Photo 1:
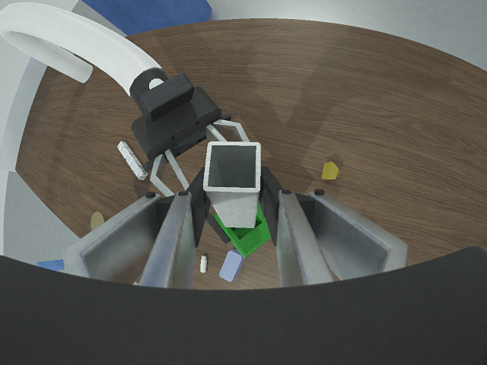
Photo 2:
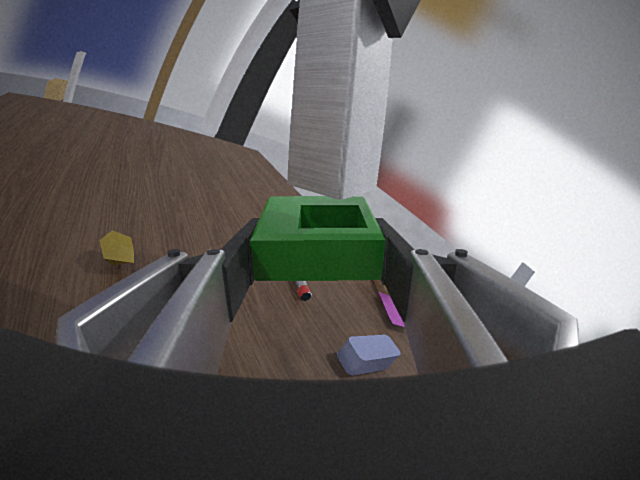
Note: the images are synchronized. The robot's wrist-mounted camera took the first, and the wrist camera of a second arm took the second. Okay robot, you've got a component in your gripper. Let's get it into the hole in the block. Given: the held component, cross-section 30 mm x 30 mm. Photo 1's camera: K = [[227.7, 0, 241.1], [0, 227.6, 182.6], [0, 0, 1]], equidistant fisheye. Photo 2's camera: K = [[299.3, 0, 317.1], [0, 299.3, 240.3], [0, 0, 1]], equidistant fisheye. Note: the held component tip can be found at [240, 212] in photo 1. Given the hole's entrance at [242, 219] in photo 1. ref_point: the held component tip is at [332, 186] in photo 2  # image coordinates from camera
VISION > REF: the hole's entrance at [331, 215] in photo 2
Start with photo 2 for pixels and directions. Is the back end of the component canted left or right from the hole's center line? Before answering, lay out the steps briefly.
Tip at [332, 186]
50 mm back along its center line: [342, 73]
If it were straight, that would be at [333, 72]
The difference has a component of 8.7 px right
At about 2.41 px/mm, that's 8.7 / 2.41 = 3.6 mm
Its back end leans asin(3.6 / 50) = 4° that way, so its tip points left
=> Right
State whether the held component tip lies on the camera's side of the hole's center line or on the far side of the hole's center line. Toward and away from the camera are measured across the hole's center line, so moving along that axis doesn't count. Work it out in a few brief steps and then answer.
Photo 2: tip at [332, 186], hole at [331, 215]
Photo 1: tip at [240, 212], hole at [242, 219]
Let g be the gap along the axis, d the offset away from photo 2's camera, and s the offset to the right in photo 2
s ≈ 0.2 mm
In photo 2 it looks 13.1 mm out along the axis: 0.93 g + 0.36 d = 13.1
In photo 1 it looks 7.0 mm out along the axis: 0.26 g - 0.76 d - 0.6 s = 7.0
Solving: g = 15.6 mm, d = -4.0 mm
=> Camera's side
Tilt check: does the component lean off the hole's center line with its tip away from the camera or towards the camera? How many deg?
Towards, 1 degree
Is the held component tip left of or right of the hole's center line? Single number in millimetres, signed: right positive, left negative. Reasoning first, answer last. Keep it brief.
Tip at [332, 186], hole at [331, 215]
Gap along the axis ≈ 15.6 mm
Pushed straight in, it lands at [331, 218]
Its miss has a component of 0.4 px right
Scale that way ≈ 2.12 px/mm
Offset = 0.4 / 2.12 = 0.2 mm
=> +0.2
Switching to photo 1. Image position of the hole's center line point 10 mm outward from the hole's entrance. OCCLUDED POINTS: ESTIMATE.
[242, 217]
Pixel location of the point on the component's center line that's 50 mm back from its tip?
[237, 197]
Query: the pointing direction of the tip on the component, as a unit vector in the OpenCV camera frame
[0.03, 0.36, 0.93]
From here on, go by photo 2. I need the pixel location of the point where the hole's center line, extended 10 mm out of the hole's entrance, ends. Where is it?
[331, 195]
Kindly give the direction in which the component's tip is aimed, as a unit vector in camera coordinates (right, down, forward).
[-0.08, 0.90, 0.42]
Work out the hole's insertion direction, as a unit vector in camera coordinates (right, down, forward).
[0.00, 0.90, 0.44]
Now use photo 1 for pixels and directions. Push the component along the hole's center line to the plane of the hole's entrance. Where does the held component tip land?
[239, 217]
